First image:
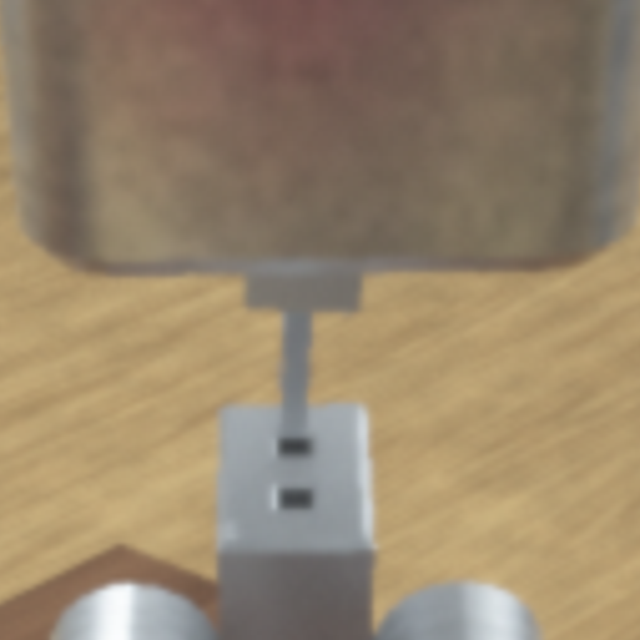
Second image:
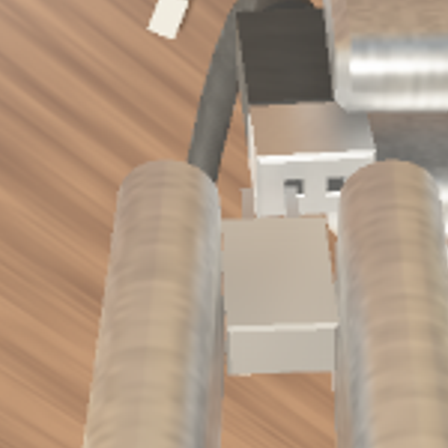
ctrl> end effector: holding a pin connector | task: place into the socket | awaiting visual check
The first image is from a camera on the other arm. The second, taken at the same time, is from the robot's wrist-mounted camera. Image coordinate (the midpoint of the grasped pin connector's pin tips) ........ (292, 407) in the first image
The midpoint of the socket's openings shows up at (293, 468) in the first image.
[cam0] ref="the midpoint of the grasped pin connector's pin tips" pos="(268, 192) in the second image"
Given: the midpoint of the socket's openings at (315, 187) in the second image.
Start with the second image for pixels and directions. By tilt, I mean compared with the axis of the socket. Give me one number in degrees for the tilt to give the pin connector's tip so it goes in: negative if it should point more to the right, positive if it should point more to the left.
+2°
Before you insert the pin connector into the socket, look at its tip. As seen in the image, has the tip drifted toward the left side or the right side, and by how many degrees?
The right side, 2 degrees
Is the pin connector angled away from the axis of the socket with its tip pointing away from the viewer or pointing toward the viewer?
away
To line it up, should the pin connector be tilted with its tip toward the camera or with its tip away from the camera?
Tilt it 4° with its tip toward the camera.
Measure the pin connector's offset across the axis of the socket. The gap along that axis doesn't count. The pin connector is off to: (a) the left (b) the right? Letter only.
a
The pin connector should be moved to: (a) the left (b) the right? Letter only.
b
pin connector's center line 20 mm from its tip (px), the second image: (282, 348)
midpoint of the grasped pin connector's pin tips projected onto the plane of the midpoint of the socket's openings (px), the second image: (268, 190)
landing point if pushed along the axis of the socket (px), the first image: (292, 412)
